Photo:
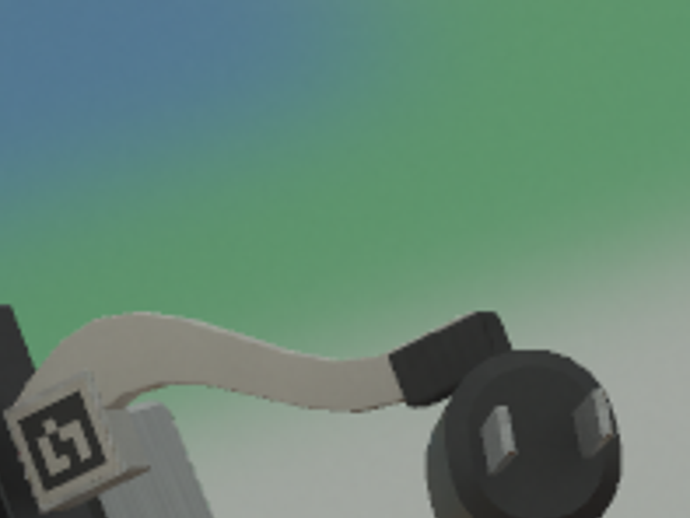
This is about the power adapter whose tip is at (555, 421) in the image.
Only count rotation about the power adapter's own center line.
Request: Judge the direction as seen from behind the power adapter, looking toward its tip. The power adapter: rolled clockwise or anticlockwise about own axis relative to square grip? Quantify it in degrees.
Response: 11° anticlockwise

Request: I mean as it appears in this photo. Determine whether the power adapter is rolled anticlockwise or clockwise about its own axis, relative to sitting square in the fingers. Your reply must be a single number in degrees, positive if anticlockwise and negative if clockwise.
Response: -11
